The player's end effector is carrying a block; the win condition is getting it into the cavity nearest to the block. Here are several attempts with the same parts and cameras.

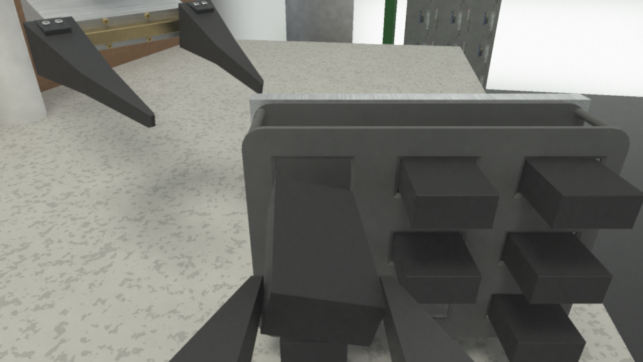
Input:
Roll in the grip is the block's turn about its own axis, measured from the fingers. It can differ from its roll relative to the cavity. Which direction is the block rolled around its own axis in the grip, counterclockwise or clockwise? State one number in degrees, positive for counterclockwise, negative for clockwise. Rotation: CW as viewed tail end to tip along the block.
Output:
-14
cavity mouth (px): (313, 177)
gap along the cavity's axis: 24 mm

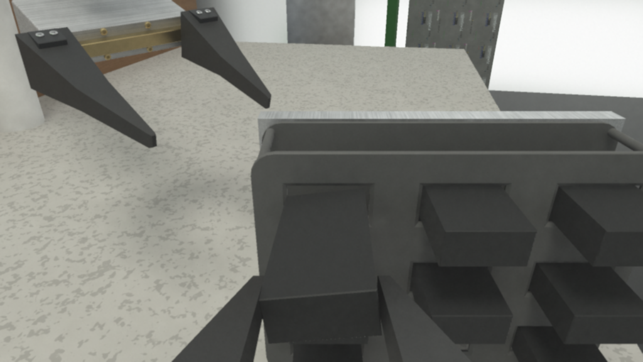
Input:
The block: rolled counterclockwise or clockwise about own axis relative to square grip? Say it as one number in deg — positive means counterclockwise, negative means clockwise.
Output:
8
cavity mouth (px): (328, 205)
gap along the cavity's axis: 2 mm

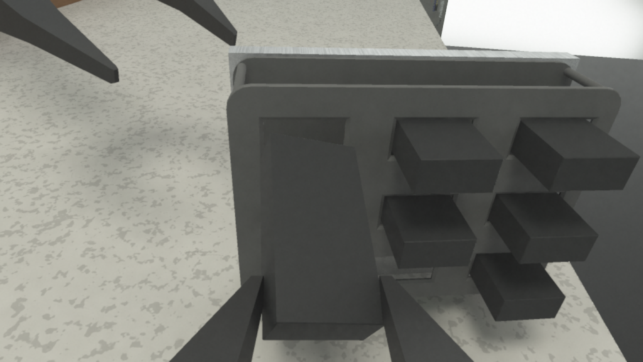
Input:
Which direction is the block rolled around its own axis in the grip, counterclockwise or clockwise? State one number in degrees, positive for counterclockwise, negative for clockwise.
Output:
-20
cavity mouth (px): (304, 140)
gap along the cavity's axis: 25 mm

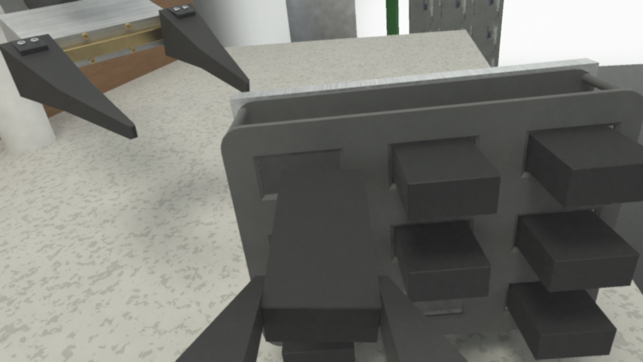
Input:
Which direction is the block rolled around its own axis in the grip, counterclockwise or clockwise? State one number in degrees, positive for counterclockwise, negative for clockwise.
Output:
0
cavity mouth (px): (300, 175)
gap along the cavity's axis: 12 mm

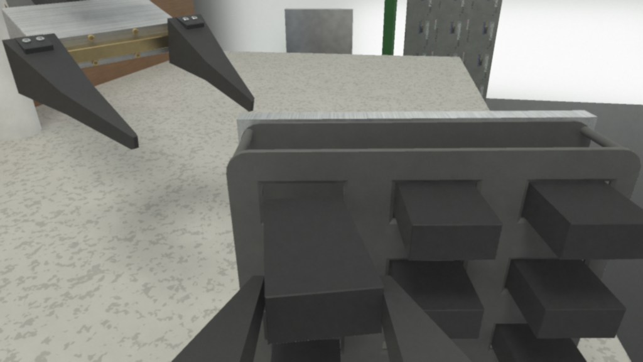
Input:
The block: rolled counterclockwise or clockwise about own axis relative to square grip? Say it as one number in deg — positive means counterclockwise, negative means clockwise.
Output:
0
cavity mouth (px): (303, 203)
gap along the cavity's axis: 7 mm

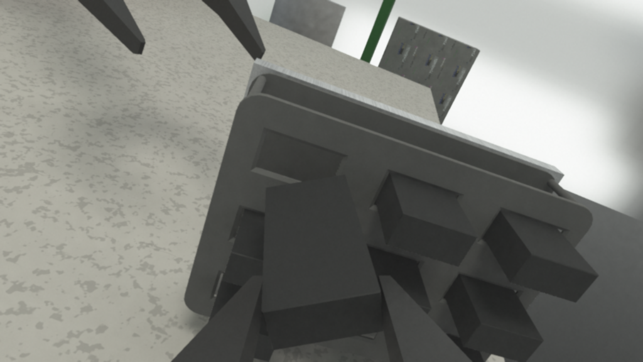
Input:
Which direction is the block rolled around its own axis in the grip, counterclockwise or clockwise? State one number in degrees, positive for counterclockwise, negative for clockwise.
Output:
8
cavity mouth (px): (299, 163)
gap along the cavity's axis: 18 mm

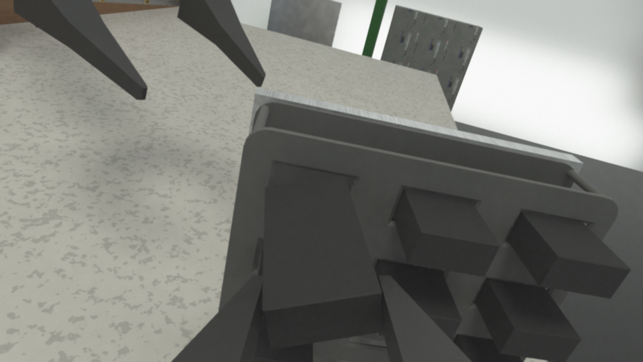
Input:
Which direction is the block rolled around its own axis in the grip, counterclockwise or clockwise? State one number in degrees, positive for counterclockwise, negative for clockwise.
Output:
6
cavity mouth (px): (311, 190)
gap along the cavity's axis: 11 mm

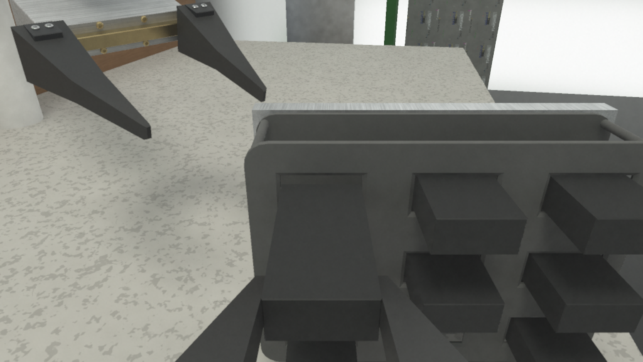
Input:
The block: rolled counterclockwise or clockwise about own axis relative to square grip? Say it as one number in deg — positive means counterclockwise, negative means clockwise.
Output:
0
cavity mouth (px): (321, 195)
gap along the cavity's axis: 5 mm
